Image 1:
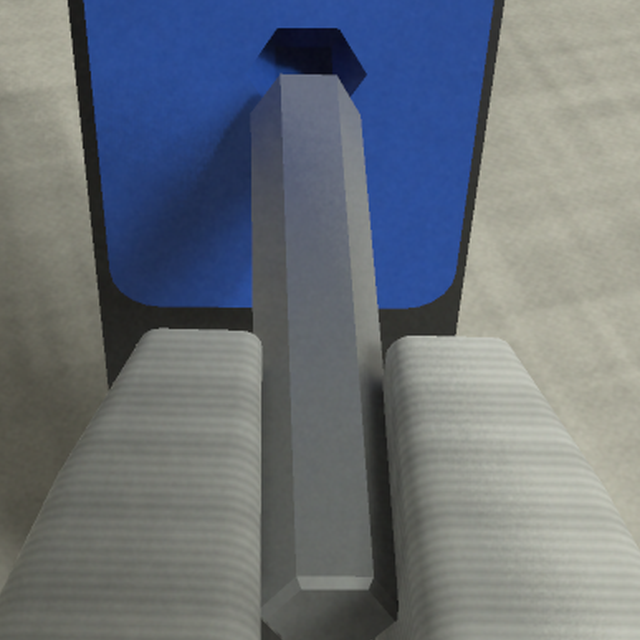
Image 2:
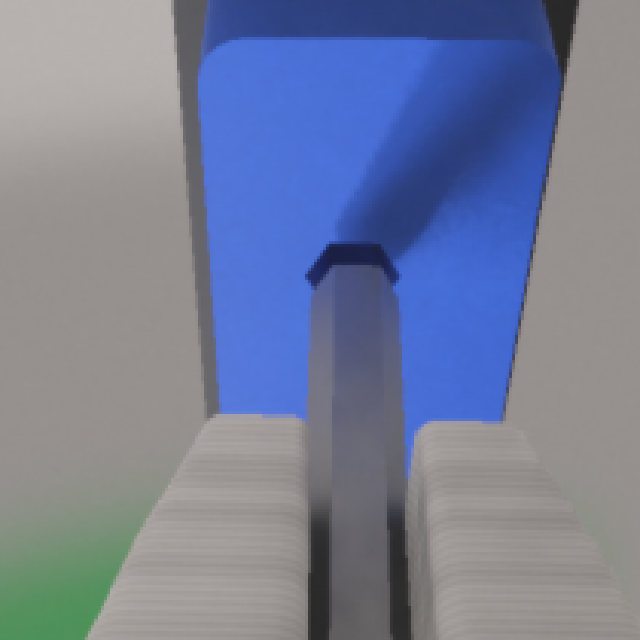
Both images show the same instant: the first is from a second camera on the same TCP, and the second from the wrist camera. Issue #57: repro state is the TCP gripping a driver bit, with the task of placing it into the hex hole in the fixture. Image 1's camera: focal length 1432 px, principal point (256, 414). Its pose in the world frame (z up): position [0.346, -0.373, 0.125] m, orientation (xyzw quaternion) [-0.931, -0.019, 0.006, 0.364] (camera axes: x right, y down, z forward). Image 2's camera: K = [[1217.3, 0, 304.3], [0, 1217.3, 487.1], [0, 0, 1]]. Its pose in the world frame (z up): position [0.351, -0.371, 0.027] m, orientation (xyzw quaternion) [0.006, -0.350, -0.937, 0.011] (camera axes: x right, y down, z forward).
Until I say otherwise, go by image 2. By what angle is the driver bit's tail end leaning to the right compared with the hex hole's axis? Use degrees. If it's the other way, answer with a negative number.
-1
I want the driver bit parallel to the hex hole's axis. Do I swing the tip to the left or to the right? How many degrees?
Left, 1°
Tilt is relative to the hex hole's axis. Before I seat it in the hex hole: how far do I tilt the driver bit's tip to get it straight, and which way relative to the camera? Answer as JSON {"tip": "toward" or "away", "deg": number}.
{"tip": "toward", "deg": 2}
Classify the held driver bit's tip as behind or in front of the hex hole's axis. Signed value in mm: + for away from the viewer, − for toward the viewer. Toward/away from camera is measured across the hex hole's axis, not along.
-0.6
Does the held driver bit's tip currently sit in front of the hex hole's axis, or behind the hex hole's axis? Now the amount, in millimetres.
In front, 0.6 mm
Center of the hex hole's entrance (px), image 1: (306, 74)
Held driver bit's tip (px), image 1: (305, 110)
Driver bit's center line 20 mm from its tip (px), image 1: (319, 387)
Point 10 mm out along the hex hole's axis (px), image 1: (309, 189)
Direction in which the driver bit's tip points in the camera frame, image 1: [-0.01, -0.76, 0.65]
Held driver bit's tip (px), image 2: (354, 293)
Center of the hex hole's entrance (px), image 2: (352, 276)
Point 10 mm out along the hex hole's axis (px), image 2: (355, 379)
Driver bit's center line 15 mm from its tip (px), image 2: (355, 454)
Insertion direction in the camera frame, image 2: [0.01, -0.75, 0.66]
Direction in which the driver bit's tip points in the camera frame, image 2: [0.02, -0.73, 0.68]
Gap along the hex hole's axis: 2.4 mm
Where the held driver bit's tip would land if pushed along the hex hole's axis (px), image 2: (354, 269)
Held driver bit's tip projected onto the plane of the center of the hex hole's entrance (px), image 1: (304, 83)
